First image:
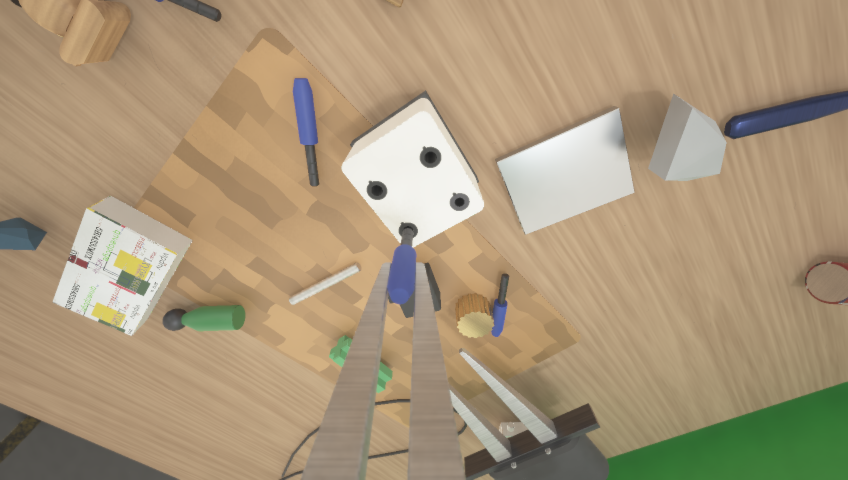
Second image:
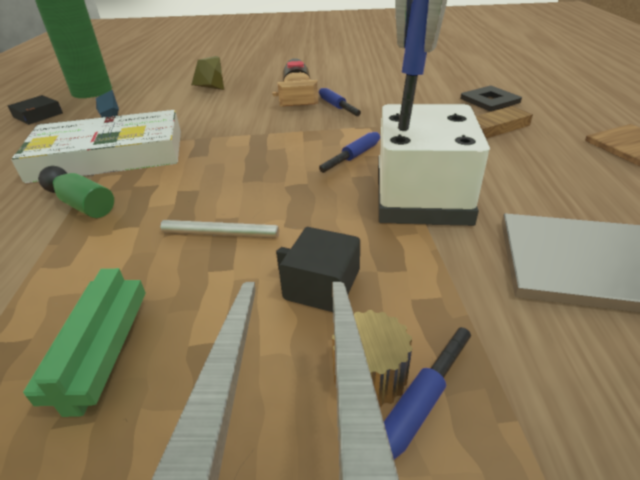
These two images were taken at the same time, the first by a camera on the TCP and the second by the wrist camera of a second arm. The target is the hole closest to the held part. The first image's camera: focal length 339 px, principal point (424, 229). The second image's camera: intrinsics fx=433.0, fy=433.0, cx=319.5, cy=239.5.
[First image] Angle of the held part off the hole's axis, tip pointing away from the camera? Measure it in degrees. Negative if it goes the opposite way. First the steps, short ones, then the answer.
Tip at (407, 232)
50 mm back along its center line: (402, 274)
If it were straight, that would be at (403, 289)
The difference has a component of 14.6 px towards the camera
At about 1.73 px/mm, that's 14.6 / 1.73 = 8.4 mm
Its back end leans asin(8.4 / 50) = 10° that way, so its tip points away from the camera
Answer: 10

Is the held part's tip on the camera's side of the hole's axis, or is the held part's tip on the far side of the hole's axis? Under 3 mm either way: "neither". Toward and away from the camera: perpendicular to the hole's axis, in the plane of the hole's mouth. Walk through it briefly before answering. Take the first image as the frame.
The first image: tip at (407, 232), hole at (408, 230)
The second image: tip at (402, 130), hole at (400, 140)
Let g be the gap along the axis, d the offset away from the first image's camera, and s the offset to the right in the first image
s ≈ -0.1 mm
In the first image it looks 1.1 mm out along the axis: 0.52 g + 0.86 d = 1.1
In the second image it looks 5.4 mm out along the axis: 0.91 g - 0.36 d - 0.23 s = 5.4
Solving: g = 5.2 mm, d = -1.9 mm
Answer: neither
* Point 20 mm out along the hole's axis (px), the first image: (406, 249)
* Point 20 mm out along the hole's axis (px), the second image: (403, 105)
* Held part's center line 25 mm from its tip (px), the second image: (410, 83)
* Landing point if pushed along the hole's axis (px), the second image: (402, 139)
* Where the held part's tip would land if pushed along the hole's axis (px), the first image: (408, 228)

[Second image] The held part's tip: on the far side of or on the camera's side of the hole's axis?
Far side
